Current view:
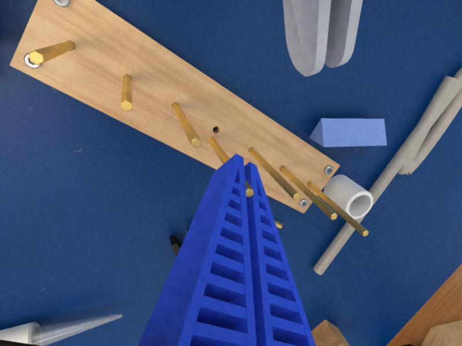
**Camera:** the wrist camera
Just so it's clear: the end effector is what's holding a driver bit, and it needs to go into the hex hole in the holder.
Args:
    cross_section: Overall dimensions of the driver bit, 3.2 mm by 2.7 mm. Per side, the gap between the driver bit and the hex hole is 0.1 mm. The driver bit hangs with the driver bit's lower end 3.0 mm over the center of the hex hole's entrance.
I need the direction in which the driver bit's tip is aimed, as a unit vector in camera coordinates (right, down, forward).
[-0.30, -0.42, 0.85]

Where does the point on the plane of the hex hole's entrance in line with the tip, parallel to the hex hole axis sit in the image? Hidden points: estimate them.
(209, 137)

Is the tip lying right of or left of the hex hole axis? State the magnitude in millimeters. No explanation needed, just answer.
Left, 3.2 mm

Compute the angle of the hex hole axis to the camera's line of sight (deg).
22°

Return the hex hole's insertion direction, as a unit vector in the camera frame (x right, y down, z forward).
[-0.30, -0.42, 0.85]

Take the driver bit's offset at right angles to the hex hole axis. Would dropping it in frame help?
No

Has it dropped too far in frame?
Yes

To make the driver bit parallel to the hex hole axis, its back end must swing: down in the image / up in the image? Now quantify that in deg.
0°

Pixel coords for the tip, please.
(210, 139)

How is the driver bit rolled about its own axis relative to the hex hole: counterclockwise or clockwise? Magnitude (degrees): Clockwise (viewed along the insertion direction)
Can't tell exactly from this view: somewhere between 2° counterclockwise and 36° counterclockwise. A closer look or another angle would help.

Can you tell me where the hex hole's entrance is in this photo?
(216, 129)

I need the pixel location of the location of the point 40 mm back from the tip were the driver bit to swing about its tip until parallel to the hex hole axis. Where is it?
(239, 179)

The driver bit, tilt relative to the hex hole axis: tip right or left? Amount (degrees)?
0°

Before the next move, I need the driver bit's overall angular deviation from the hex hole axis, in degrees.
0°
